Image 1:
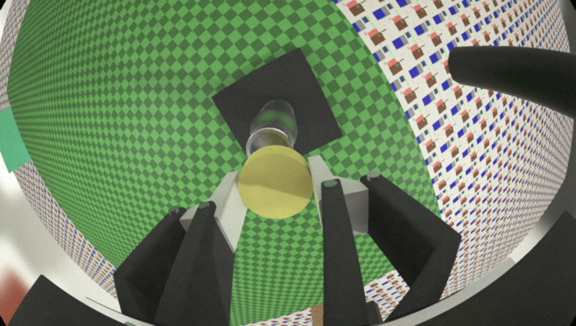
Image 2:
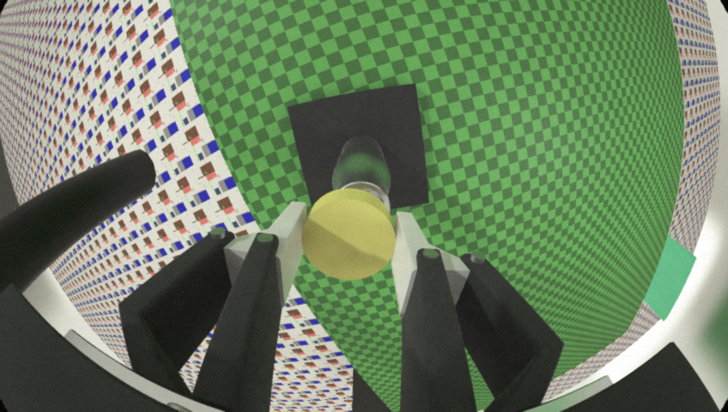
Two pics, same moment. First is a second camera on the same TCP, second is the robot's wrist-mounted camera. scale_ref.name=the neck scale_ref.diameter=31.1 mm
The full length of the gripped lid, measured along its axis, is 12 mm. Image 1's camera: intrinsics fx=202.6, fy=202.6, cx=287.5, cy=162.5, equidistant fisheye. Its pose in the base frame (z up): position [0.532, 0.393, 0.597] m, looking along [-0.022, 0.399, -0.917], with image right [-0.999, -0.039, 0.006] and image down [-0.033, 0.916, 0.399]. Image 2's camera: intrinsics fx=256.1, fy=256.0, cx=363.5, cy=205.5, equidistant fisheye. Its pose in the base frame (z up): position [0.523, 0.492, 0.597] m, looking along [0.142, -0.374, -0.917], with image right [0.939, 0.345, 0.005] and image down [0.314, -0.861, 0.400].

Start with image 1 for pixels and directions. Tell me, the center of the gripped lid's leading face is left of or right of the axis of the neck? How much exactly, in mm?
Right, 6 mm

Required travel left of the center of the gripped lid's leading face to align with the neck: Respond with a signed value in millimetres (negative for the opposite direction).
+6

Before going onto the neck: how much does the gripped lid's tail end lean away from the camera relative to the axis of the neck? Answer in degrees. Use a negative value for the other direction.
-0.1

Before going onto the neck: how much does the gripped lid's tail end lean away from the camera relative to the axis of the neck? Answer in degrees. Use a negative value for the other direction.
-0.1

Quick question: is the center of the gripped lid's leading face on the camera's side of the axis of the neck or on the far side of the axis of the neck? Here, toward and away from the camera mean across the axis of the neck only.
Far side
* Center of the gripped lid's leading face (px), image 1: (276, 177)
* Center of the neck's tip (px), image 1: (269, 151)
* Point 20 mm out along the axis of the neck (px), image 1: (266, 163)
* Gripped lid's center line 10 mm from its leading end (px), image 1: (275, 187)
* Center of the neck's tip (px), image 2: (361, 209)
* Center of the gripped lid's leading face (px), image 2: (349, 228)
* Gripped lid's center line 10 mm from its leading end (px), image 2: (348, 241)
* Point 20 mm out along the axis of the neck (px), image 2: (360, 228)
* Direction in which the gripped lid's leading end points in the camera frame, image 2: [0.00, -0.40, 0.92]
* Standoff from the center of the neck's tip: 30 mm
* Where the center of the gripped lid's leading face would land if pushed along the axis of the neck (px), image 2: (352, 200)
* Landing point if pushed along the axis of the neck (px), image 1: (278, 156)
